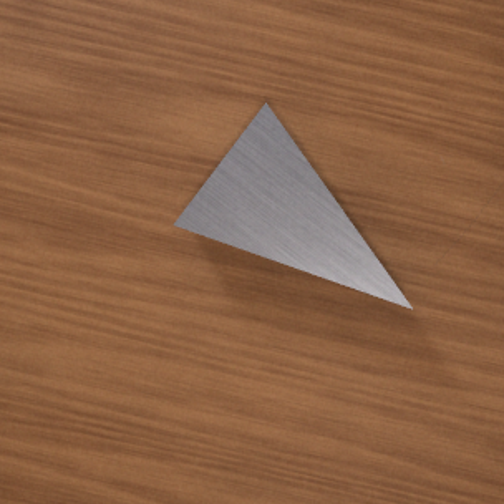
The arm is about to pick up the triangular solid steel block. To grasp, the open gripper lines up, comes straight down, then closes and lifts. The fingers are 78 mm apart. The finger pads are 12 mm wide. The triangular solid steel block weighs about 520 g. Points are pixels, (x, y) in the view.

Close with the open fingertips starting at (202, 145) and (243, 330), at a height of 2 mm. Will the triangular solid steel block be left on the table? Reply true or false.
true
